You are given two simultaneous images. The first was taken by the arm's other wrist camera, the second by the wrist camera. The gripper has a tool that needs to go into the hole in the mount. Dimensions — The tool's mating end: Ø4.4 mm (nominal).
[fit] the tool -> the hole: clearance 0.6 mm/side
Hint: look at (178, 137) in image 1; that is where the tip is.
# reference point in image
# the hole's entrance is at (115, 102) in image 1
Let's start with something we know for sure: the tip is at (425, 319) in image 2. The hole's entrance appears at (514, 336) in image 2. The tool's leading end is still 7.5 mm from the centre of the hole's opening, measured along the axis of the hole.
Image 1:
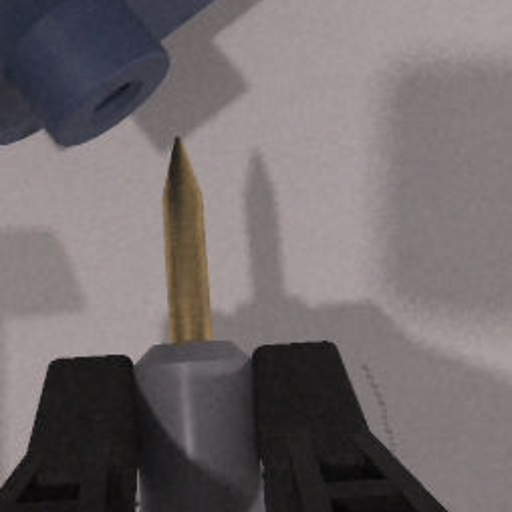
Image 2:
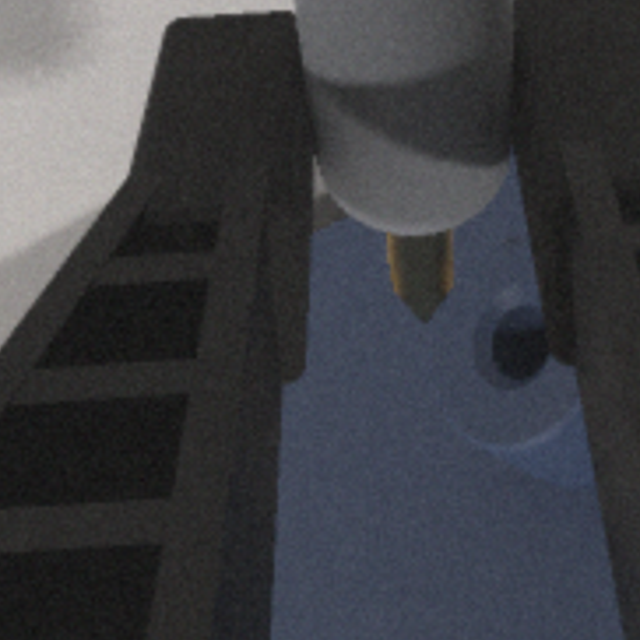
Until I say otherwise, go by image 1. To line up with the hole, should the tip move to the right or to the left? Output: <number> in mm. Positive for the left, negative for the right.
2.9

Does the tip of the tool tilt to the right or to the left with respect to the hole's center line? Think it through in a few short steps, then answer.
Tip at (178, 137)
30 mm back along its center line: (196, 422)
If it were straight, that would be at (357, 359)
The difference has a component of 164.0 px to the left
At about 9.78 px/mm, that's 164.0 / 9.78 = 16.8 mm
Its back end leans asin(16.8 / 30) = 34° that way, so its tip points to the right
Answer: Right
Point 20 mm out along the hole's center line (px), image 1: (228, 243)
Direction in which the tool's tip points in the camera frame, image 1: [-0.06, -0.97, 0.24]
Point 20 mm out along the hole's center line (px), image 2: (352, 240)
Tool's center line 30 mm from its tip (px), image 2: (410, 91)
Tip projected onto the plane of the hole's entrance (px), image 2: (482, 353)
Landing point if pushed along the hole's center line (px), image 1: (136, 86)
